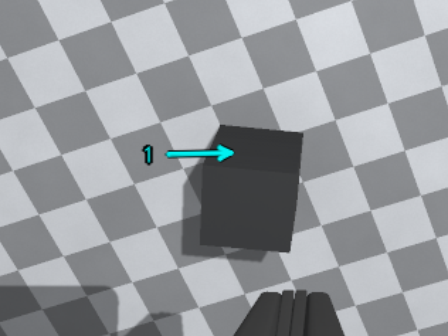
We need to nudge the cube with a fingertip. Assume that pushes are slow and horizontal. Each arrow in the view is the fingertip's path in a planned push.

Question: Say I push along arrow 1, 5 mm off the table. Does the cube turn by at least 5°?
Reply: Yes

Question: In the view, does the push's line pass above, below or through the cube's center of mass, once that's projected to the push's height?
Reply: Above it

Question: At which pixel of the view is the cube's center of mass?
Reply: [253, 186]

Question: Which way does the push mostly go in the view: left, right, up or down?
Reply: right

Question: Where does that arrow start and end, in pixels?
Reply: From [168, 154] to [230, 152]
